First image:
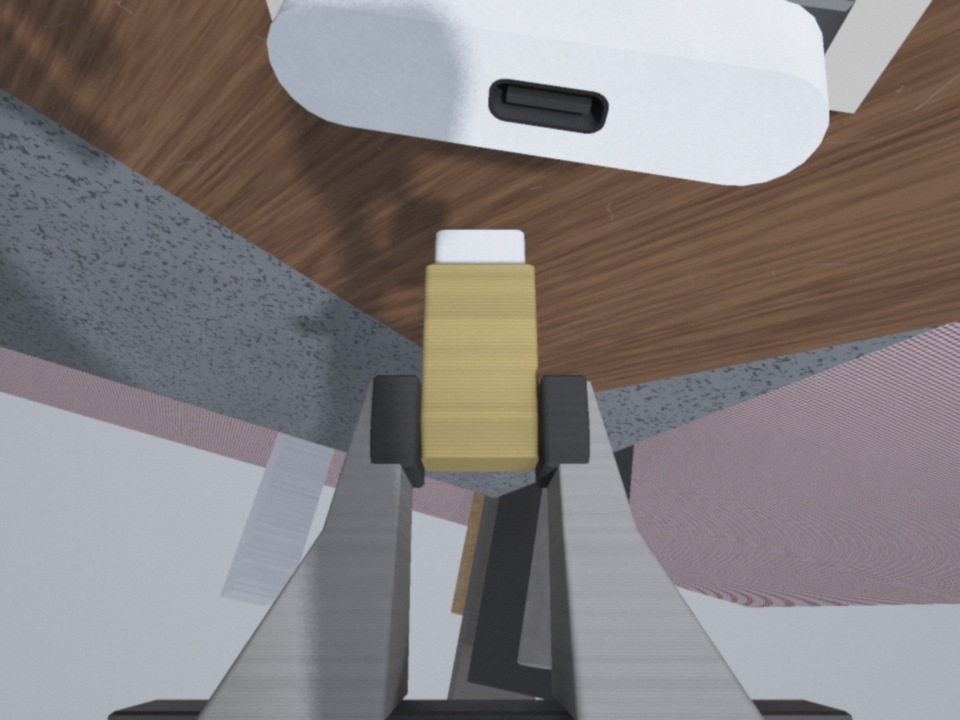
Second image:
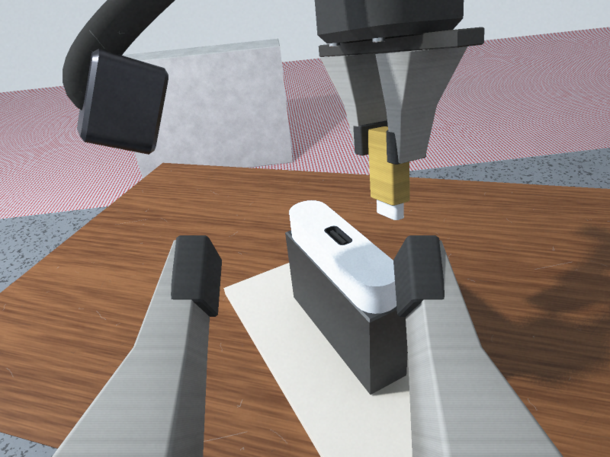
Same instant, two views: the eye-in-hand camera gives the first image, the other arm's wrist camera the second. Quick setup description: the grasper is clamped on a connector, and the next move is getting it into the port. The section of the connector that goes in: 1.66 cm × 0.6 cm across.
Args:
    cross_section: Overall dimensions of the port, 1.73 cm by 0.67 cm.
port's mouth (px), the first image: (547,106)
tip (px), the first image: (479,238)
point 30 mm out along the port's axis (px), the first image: (517,260)
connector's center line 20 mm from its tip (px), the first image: (479,334)
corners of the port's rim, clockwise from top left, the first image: (494,80), (606,97), (598,131), (492,115)
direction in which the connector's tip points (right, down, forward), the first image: [0.00, -0.93, 0.37]
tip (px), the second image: (390,215)
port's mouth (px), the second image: (338,235)
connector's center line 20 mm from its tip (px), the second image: (389,177)
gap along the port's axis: 7.1 mm
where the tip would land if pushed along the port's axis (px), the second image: (390,226)
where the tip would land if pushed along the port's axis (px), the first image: (486,209)
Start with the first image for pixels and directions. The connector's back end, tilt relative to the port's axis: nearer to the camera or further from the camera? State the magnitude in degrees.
4° further
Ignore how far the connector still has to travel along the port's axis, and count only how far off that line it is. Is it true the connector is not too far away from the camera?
No
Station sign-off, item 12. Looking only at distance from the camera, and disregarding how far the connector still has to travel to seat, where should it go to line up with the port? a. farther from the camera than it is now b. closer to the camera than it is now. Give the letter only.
b
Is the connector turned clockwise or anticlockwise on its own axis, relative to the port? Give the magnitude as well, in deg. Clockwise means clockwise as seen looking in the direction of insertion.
1° anticlockwise
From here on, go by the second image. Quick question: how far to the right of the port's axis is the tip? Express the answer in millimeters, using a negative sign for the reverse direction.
26.7
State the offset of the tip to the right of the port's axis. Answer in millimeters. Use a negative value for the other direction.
26.7
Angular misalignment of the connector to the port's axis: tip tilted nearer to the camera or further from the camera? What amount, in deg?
12° nearer
